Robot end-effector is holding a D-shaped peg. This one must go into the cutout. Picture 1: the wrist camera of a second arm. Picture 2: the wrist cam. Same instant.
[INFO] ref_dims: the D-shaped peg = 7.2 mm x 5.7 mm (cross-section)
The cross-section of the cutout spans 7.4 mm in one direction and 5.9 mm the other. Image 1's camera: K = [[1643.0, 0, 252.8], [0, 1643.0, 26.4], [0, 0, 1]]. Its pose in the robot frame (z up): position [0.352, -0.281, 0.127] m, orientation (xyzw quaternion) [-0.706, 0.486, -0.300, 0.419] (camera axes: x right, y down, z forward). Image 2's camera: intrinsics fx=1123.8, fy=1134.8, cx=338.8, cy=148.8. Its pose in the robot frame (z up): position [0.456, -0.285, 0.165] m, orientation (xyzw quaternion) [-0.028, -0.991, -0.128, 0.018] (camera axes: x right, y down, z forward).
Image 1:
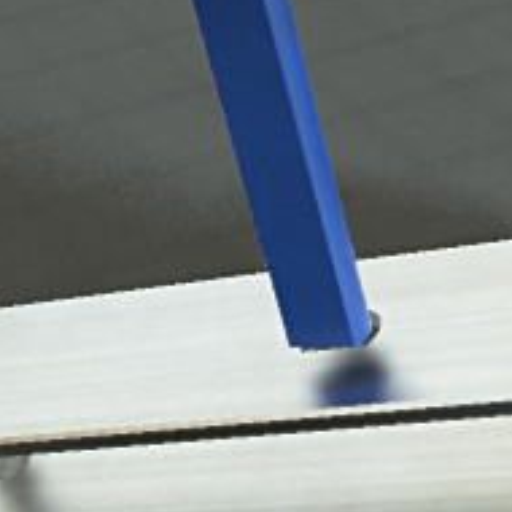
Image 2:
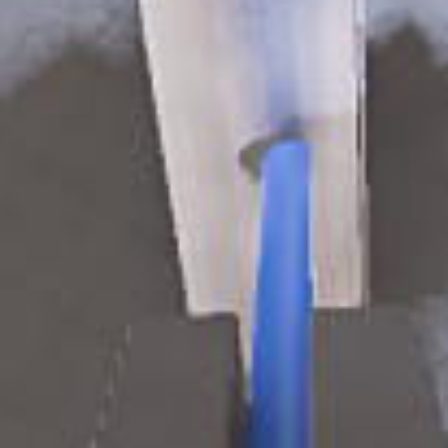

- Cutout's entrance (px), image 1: (340, 334)
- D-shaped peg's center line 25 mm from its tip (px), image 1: (258, 65)
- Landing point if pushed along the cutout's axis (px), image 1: (338, 354)
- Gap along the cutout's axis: 2.0 mm
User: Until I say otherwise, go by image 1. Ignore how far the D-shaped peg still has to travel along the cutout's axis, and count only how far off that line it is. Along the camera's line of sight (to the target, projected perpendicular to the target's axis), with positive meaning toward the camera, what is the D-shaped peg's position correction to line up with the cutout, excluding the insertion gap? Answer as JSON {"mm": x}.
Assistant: {"mm": -3.0}
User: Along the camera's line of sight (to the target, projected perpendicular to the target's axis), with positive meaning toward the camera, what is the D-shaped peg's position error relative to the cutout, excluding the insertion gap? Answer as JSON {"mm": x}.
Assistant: {"mm": 3.0}
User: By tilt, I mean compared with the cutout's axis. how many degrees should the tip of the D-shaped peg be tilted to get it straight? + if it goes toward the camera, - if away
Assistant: +2.0°
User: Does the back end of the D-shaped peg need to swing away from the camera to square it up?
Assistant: Yes
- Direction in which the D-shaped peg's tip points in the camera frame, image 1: [0.24, 0.91, 0.34]
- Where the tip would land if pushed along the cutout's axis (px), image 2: (293, 156)
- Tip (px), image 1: (330, 334)
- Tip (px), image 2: (294, 167)
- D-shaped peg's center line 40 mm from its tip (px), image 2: (290, 420)
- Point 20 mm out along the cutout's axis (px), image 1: (258, 133)
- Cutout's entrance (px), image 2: (268, 163)
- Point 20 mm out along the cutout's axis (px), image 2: (270, 285)
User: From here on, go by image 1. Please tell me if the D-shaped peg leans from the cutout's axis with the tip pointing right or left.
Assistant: Left
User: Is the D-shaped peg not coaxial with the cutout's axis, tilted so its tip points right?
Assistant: No
